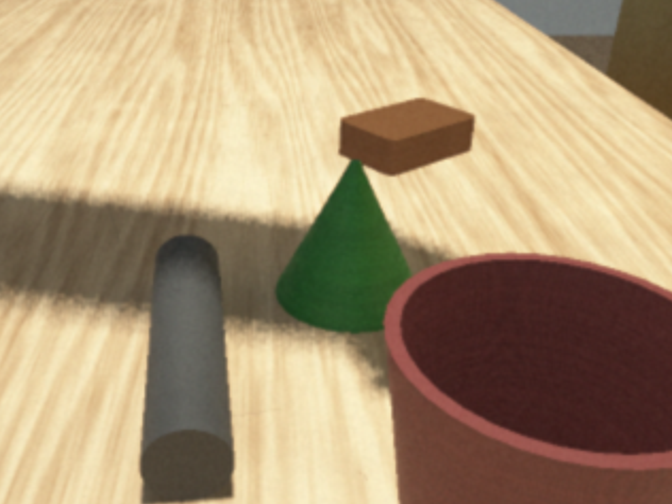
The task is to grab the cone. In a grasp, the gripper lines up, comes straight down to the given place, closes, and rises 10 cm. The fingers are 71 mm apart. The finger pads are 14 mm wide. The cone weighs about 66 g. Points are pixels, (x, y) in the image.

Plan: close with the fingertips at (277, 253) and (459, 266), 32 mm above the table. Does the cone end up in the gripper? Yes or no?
No
